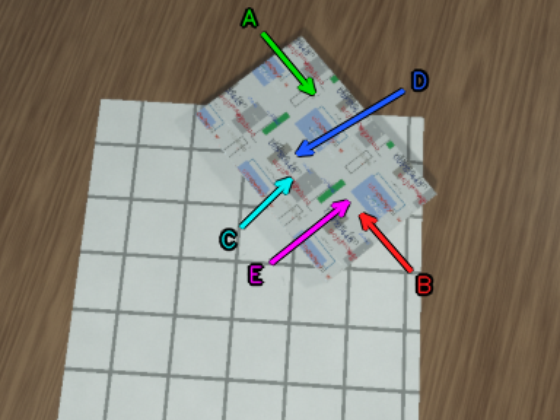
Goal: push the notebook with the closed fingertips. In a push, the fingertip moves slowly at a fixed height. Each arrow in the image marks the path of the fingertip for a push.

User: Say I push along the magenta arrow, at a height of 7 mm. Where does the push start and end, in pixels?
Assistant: From [272, 262] to [346, 202]

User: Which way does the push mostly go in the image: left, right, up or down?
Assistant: right

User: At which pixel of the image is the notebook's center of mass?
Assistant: [313, 155]

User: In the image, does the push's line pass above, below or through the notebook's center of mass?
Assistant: Below it

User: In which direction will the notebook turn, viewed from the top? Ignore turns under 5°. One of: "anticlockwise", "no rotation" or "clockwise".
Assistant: anticlockwise
